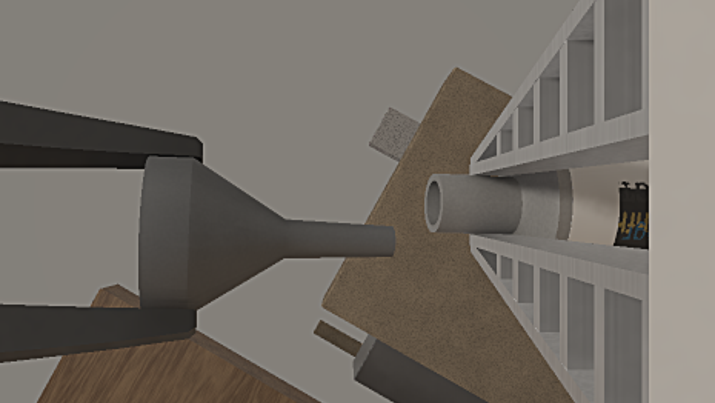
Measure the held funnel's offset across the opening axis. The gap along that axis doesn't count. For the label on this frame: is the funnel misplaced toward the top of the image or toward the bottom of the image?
Bottom
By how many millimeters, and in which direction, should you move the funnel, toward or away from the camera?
2.0 mm toward the camera
